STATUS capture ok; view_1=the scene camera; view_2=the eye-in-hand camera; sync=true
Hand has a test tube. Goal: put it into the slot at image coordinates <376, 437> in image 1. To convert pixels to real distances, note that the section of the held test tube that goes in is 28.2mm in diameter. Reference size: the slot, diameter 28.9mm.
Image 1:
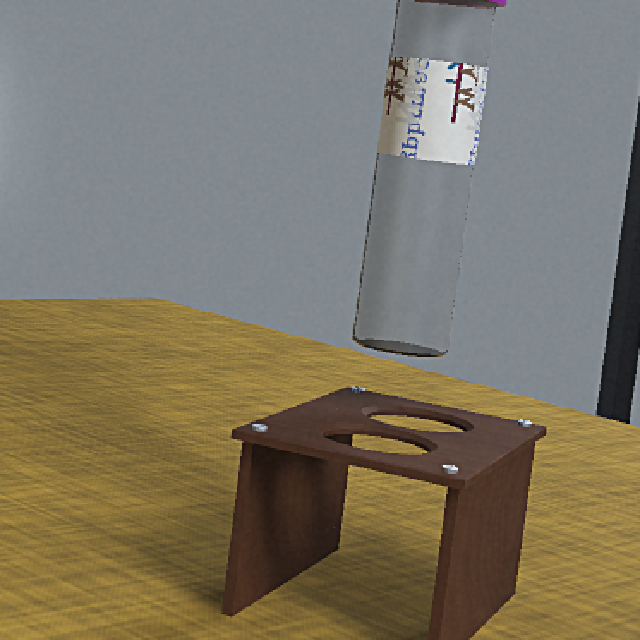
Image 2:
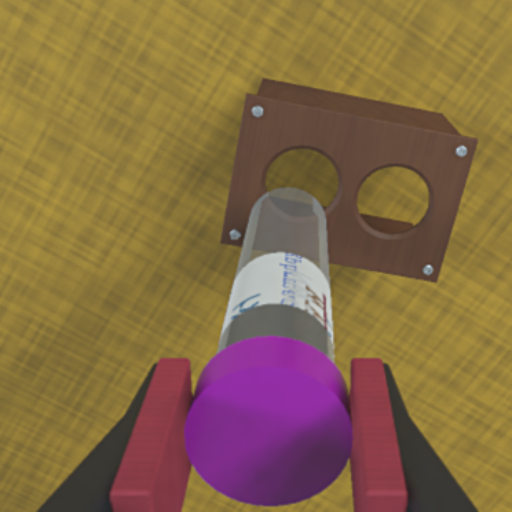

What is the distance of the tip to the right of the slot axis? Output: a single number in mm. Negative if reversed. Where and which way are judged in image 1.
3.1

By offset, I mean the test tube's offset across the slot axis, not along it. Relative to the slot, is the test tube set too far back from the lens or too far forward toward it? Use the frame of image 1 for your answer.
Too far back from the lens, 41.4 mm.

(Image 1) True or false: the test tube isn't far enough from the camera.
False

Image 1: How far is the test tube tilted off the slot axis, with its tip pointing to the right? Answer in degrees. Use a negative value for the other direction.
0
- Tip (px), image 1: [399, 348]
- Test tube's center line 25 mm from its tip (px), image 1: [411, 263]
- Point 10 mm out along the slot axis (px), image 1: [381, 401]
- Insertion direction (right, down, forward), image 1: [-0.11, 0.99, 0.07]
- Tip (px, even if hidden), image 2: [287, 222]
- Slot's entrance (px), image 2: [393, 202]
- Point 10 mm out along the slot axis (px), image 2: [397, 211]
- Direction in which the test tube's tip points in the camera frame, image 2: [0.01, -0.29, 0.96]
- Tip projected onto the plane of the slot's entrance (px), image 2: [289, 204]
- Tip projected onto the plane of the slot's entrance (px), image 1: [391, 410]
